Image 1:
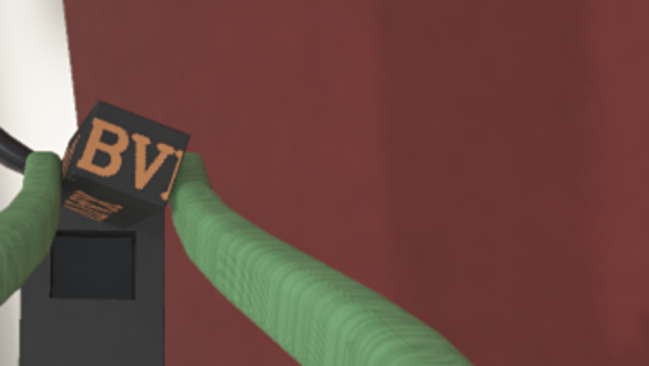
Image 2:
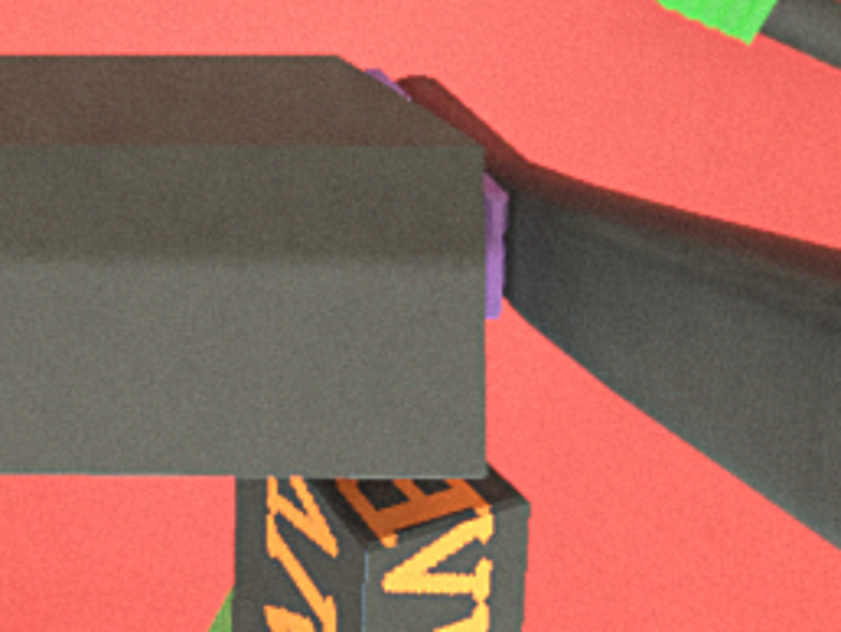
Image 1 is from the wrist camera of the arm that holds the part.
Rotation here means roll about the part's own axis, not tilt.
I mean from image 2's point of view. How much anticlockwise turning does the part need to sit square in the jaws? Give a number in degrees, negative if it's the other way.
-18.9
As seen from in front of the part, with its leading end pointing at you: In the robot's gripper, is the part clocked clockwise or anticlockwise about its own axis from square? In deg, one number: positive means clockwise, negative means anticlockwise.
-18.9
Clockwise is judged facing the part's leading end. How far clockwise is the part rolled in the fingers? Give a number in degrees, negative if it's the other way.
-18.9
